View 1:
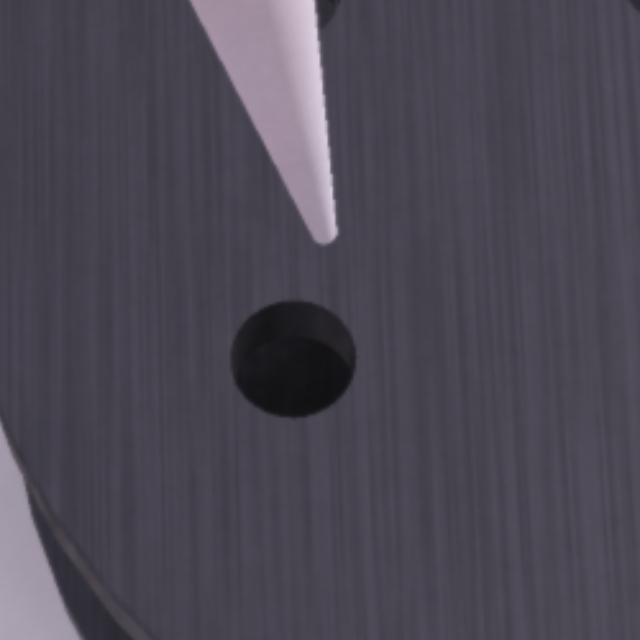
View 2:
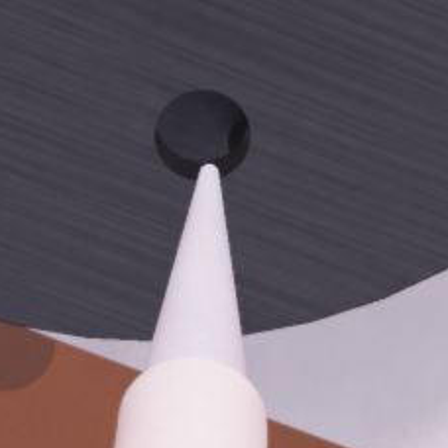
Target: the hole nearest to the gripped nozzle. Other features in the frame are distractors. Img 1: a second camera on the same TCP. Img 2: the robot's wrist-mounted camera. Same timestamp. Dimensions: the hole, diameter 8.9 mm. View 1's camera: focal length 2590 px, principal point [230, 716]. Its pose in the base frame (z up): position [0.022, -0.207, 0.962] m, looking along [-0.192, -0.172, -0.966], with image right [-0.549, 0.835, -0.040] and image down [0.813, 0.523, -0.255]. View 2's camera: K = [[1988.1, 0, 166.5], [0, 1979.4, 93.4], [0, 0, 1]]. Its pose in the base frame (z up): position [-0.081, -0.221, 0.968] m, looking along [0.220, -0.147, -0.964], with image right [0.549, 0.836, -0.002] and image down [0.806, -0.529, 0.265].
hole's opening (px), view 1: [293, 358]
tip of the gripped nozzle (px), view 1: [324, 233]
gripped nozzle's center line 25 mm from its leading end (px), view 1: [266, 37]
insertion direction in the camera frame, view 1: [0.04, 0.25, 0.97]
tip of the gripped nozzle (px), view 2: [209, 172]
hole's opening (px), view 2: [202, 136]
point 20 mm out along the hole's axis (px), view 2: [206, 204]
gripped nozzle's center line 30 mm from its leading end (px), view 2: [197, 349]
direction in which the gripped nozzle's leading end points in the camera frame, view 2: [0.05, -0.37, 0.93]
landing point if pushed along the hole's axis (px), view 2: [205, 111]
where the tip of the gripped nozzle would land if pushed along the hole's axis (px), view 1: [325, 348]
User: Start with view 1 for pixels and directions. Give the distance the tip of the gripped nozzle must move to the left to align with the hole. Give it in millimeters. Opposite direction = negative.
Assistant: 2
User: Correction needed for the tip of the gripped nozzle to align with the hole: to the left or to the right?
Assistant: left
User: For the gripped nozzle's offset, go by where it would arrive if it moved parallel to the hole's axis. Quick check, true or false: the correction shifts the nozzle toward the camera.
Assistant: True
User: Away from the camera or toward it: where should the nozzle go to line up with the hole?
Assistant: Toward it
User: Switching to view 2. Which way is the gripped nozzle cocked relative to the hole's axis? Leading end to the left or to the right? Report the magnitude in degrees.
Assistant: right, 3°
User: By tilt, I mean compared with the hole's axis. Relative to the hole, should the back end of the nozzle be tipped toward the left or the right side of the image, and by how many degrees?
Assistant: Toward the right side, 3 degrees
